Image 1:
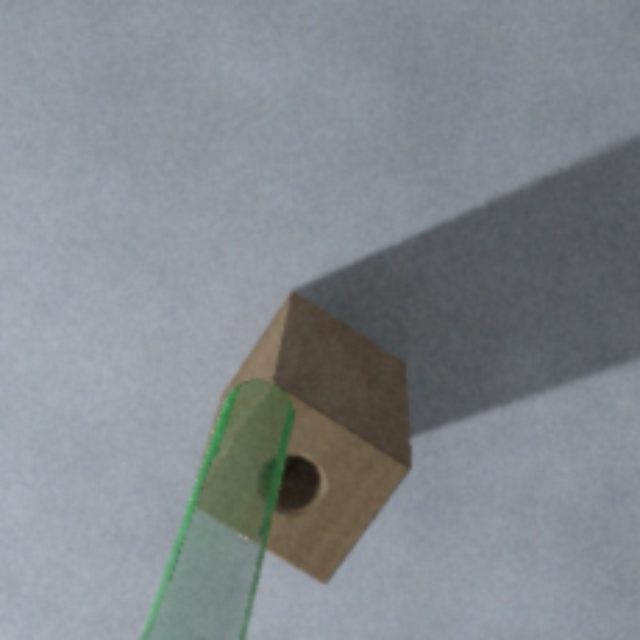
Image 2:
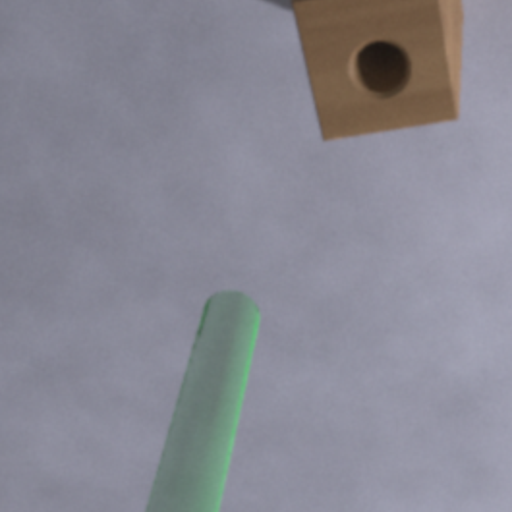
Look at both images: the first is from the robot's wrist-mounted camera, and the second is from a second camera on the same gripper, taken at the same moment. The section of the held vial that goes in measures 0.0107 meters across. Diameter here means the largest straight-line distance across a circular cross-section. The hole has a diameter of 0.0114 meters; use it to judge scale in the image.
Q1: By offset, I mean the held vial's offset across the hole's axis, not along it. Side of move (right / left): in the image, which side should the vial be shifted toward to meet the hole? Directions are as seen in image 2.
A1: Right

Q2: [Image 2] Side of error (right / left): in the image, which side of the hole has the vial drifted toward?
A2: Left

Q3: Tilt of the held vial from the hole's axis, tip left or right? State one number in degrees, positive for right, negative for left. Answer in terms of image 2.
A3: -2

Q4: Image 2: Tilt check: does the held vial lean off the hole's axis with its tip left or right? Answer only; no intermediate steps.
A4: Left

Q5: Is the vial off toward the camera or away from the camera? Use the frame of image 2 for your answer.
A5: away from the camera

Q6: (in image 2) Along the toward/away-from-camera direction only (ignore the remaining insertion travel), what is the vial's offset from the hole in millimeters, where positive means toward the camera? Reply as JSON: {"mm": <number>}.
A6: {"mm": -30}
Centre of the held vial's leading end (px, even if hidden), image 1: (259, 411)
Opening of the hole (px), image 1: (291, 484)
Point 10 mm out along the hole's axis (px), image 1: (289, 504)
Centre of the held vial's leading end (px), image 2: (232, 311)
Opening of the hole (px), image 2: (380, 68)
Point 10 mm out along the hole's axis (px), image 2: (376, 87)
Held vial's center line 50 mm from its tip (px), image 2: (187, 491)
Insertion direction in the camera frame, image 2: [0.12, -0.63, 0.77]
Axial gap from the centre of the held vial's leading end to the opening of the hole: 57 mm
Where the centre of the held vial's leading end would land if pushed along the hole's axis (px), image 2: (275, 174)
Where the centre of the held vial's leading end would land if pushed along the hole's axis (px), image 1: (281, 310)
